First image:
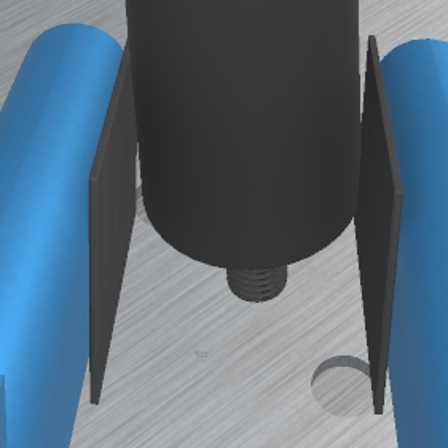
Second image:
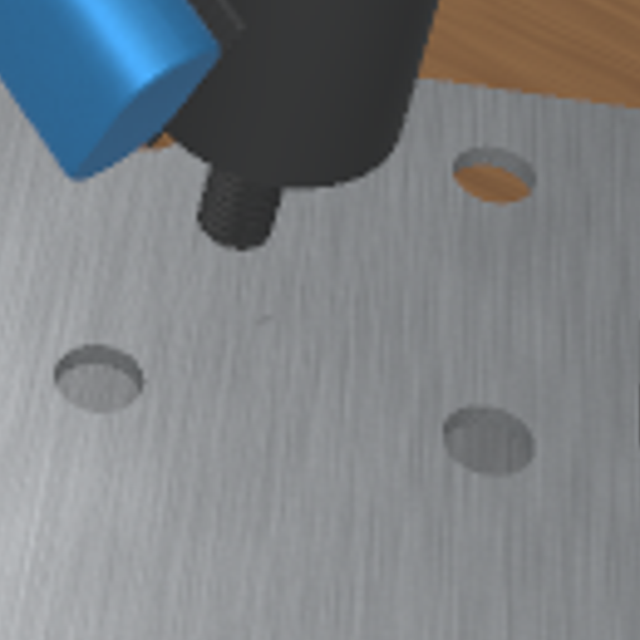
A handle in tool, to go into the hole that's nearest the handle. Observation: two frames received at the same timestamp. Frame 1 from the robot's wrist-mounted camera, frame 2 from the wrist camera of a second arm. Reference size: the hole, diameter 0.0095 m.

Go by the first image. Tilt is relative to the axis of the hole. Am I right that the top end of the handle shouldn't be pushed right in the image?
No
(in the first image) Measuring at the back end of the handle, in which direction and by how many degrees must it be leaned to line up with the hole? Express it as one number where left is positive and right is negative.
-4°
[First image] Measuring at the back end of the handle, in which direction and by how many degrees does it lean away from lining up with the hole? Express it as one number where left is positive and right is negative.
+4°
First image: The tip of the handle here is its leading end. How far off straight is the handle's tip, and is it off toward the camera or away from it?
4°, toward the camera
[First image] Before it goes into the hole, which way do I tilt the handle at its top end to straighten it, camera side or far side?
Camera side
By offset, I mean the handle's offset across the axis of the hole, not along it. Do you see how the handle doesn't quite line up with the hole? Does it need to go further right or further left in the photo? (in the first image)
It needs to go further right.
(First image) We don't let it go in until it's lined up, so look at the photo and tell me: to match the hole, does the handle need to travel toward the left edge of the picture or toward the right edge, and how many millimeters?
Toward the right edge, 13 mm
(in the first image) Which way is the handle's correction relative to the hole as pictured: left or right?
Right
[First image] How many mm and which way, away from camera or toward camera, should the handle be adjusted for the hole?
3 mm toward the camera.
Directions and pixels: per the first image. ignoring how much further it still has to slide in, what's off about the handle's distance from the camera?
it's too far
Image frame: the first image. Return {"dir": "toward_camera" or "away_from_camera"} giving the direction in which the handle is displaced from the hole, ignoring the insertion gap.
{"dir": "away_from_camera"}
